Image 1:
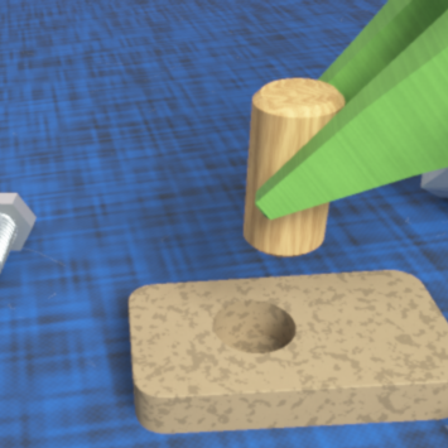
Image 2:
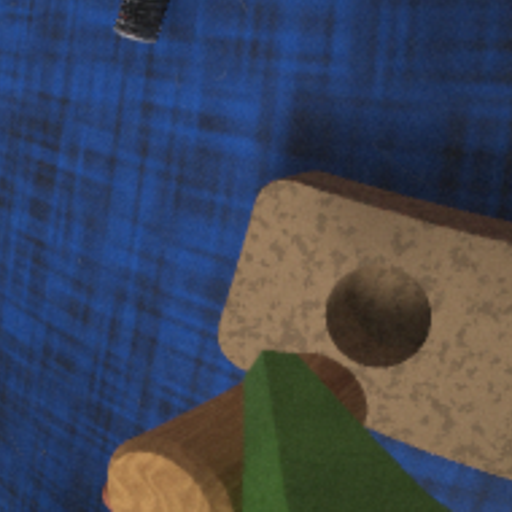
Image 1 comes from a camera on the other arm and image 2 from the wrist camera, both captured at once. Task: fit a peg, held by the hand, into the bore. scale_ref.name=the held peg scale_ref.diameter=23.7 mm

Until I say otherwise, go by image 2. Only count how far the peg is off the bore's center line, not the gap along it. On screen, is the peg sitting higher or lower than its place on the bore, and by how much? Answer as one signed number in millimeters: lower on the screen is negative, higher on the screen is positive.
-5.7 mm
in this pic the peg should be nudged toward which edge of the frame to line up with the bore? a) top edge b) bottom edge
a
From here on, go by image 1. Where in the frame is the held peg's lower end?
x=282, y=238
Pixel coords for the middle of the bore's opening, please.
x=253, y=325
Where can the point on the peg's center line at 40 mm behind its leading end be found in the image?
x=296, y=113
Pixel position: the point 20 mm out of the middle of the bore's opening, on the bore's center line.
x=258, y=279
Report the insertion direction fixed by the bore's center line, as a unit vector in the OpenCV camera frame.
[0.07, 0.79, 0.61]
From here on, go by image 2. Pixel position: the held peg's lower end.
x=315, y=401
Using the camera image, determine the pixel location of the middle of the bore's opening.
x=376, y=317
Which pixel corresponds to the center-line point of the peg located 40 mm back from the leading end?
x=184, y=490
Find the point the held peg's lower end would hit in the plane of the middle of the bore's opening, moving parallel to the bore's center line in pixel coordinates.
x=390, y=339
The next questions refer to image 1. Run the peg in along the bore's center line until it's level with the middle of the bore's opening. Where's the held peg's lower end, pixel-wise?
x=272, y=332
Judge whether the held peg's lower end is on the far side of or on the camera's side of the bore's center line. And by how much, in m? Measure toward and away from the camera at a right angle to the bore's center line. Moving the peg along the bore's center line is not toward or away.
Camera's side, 0.0028 m
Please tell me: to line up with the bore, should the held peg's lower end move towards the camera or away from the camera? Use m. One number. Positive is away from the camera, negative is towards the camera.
0.0028
